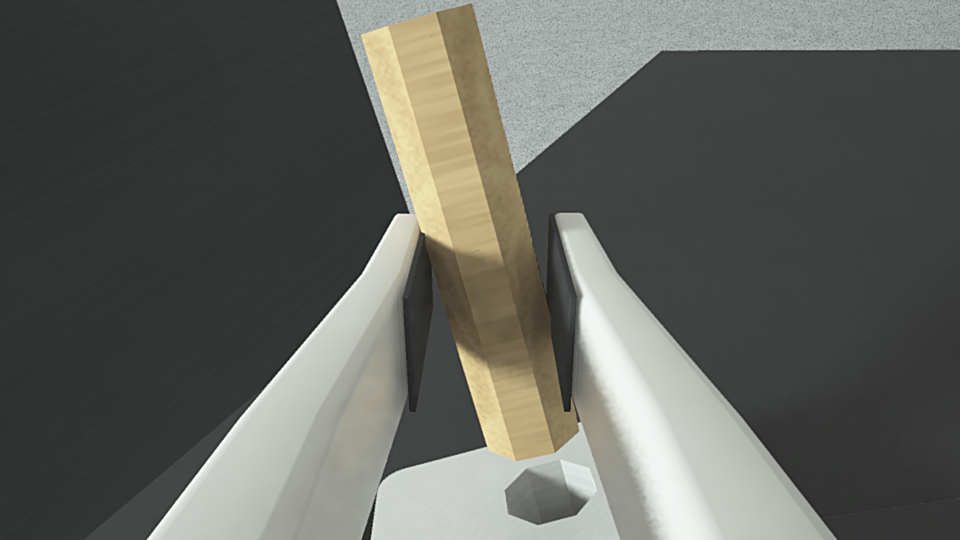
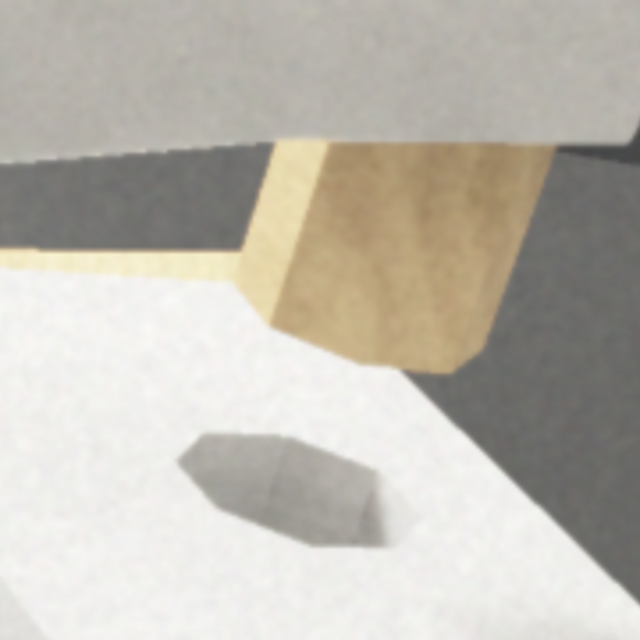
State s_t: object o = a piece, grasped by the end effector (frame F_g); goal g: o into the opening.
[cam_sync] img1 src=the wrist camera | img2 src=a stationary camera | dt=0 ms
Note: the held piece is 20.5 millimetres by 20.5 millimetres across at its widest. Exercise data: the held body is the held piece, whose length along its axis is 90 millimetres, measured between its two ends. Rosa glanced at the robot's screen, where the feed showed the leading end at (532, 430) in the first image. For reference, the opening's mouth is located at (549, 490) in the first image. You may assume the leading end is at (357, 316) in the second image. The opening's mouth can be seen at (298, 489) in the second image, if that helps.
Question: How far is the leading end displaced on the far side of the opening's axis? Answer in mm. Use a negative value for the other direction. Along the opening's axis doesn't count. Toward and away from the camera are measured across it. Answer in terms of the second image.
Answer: 0.0
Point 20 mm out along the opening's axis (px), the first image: (529, 418)
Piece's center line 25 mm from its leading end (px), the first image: (505, 332)
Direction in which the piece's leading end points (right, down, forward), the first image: [0.26, 0.91, 0.32]
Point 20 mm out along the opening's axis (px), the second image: (368, 282)
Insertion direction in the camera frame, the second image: [-0.20, 0.83, 0.53]
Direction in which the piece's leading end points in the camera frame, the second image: [-0.20, 0.83, 0.53]
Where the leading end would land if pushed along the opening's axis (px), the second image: (298, 489)
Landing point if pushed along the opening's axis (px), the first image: (549, 490)
